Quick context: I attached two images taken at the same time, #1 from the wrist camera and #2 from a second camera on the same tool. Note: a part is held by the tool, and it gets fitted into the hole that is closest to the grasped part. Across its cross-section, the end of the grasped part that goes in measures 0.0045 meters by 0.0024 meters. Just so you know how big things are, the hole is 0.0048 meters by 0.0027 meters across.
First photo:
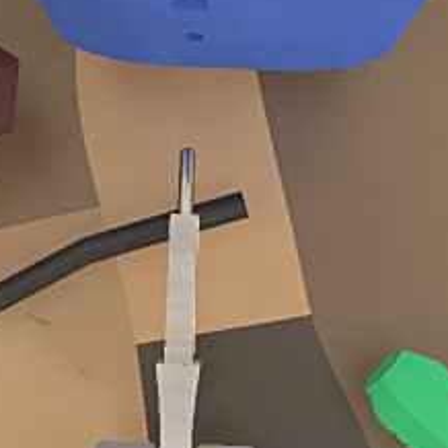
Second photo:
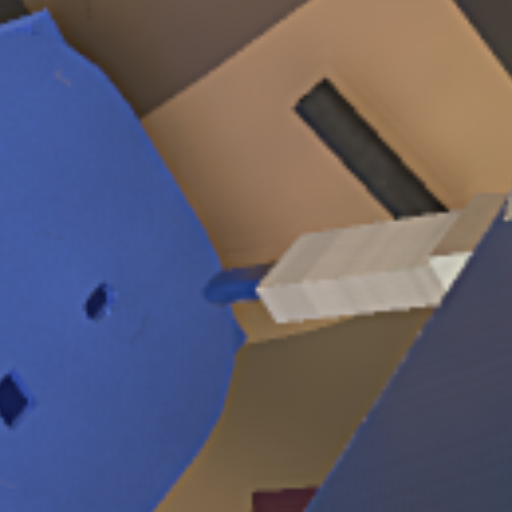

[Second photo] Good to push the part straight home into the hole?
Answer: Yes. It's lined up and straight, so slide it straight in.
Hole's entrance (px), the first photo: [193, 37]
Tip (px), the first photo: [188, 149]
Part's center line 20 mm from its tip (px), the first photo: [182, 275]
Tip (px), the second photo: [214, 287]
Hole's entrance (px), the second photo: [100, 301]
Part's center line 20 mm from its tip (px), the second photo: [358, 269]
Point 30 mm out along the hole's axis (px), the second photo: [294, 277]
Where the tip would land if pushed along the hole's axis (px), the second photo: [100, 302]
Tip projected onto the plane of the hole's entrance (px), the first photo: [193, 37]
